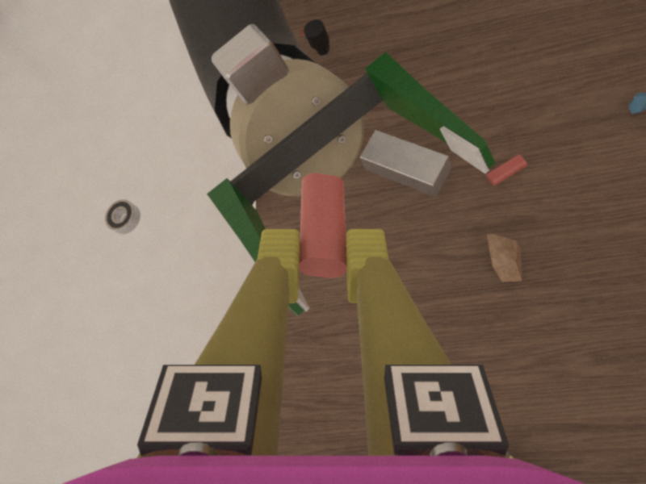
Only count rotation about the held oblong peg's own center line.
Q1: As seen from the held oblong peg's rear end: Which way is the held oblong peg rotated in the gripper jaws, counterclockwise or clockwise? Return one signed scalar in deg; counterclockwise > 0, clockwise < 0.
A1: -10
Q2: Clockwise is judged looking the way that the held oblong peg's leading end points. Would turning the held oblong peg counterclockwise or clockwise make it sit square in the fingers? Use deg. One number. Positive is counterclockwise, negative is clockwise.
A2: 10
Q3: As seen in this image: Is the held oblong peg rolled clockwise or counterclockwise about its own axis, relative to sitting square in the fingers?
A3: Clockwise
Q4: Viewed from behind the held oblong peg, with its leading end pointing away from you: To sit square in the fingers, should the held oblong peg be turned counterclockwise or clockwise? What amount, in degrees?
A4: Counterclockwise, 10°
